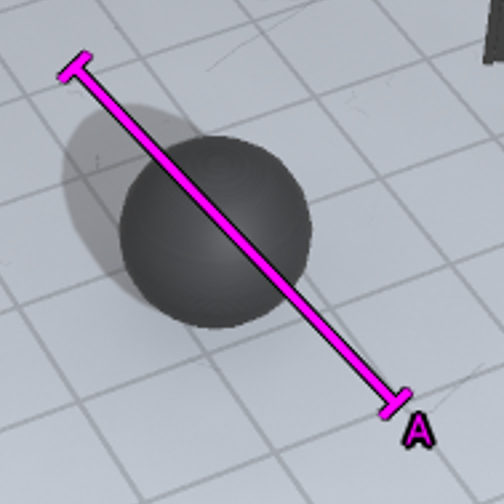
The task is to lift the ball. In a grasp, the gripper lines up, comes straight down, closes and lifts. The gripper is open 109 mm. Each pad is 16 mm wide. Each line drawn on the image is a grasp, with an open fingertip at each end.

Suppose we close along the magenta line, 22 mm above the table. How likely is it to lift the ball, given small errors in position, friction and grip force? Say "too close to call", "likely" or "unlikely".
likely
